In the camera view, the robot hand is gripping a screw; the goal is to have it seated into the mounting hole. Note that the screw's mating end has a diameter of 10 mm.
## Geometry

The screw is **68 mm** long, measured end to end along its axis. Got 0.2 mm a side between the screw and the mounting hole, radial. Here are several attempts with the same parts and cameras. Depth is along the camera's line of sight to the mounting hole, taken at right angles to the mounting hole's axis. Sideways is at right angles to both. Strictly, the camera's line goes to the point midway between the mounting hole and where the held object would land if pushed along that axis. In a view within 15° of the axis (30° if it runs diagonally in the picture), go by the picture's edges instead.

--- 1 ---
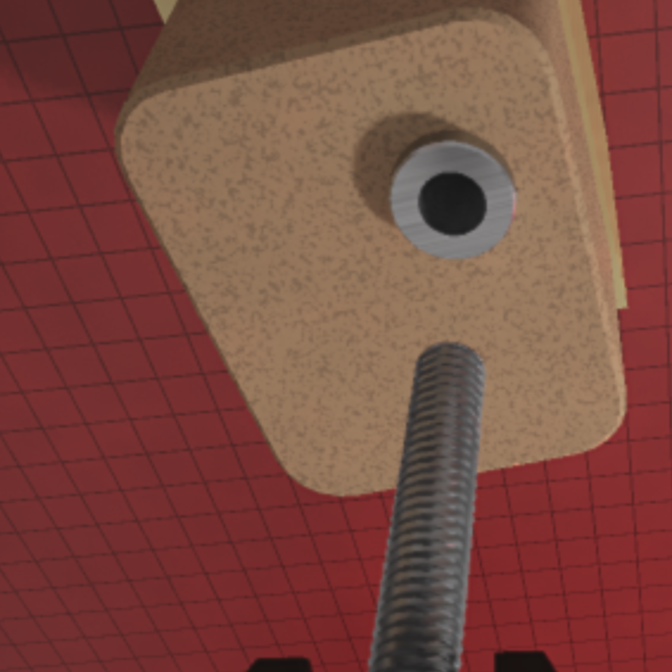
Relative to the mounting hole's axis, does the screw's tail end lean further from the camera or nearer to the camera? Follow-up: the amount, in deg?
2° further
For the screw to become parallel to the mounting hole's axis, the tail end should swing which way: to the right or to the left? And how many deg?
2° right
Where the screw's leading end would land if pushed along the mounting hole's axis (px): x=457, y=256

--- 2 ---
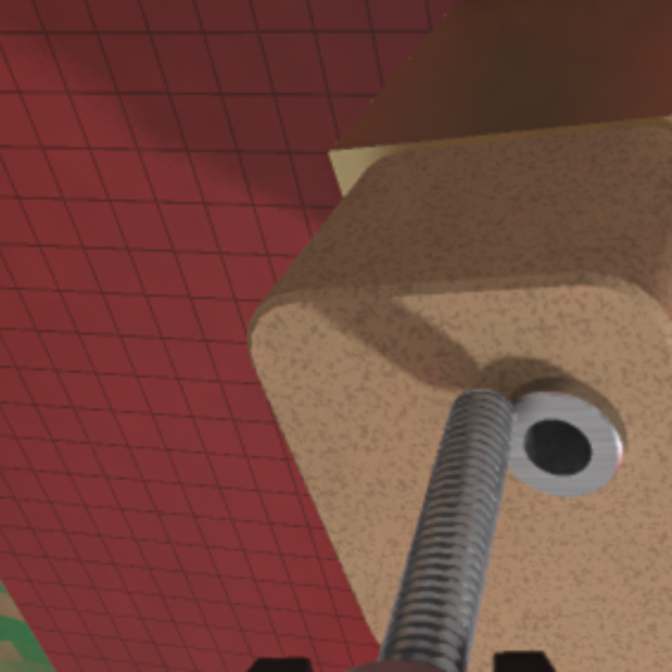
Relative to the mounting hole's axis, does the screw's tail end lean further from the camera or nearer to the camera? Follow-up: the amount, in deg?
7° nearer
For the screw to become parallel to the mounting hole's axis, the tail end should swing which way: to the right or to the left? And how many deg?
7° left
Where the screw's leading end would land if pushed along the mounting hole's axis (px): x=485, y=411

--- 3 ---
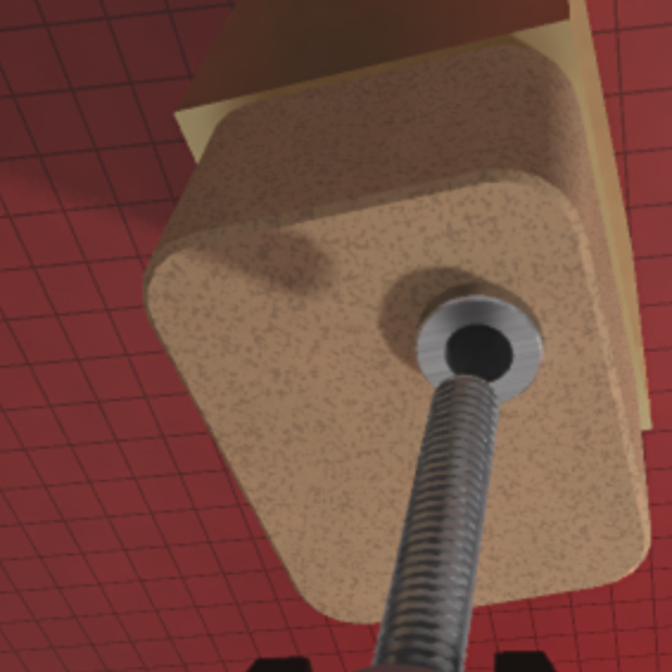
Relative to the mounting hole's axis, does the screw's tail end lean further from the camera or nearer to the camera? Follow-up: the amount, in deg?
1° nearer
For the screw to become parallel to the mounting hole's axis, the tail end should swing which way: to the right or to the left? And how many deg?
3° right
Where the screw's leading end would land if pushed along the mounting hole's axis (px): x=469, y=358

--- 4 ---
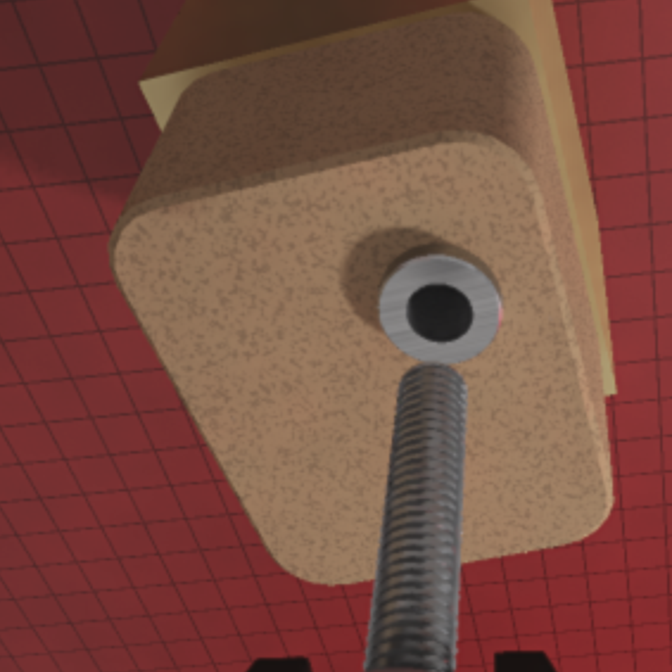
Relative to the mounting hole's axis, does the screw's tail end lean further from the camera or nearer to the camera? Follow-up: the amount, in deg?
0°
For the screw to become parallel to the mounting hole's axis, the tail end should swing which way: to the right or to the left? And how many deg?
0°
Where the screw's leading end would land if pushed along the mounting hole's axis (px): x=439, y=313

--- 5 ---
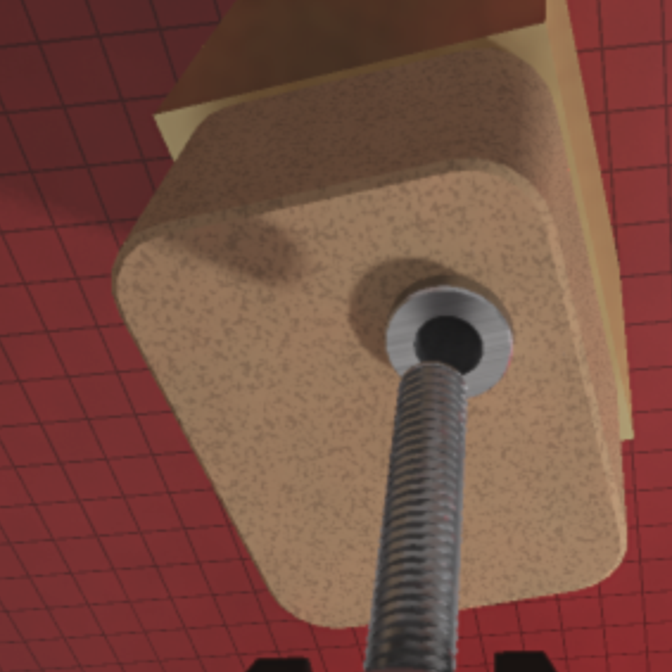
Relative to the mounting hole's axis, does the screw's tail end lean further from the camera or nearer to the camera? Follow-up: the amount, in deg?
3° further
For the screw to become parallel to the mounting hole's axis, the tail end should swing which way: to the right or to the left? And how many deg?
2° left
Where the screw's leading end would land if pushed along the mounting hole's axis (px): x=439, y=347

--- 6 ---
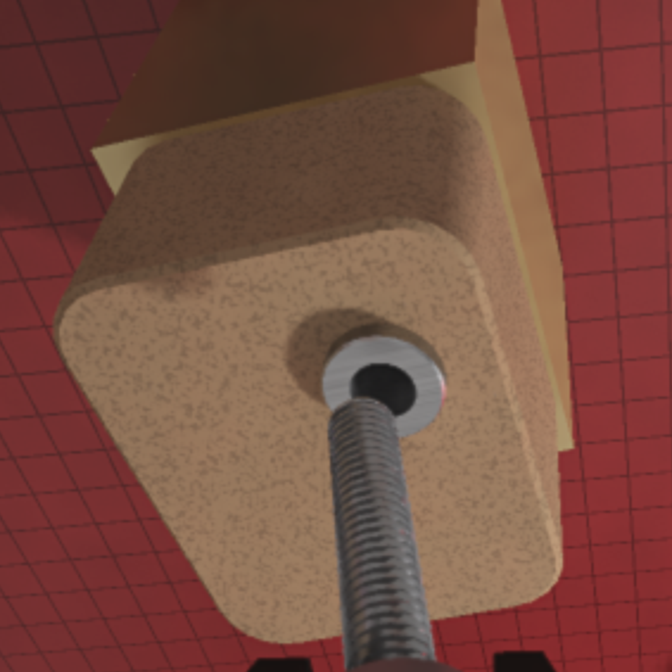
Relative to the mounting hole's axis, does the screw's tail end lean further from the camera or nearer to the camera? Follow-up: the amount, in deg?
8° nearer
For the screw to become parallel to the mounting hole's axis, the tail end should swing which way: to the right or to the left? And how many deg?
8° left
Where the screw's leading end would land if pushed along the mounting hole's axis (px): x=370, y=370
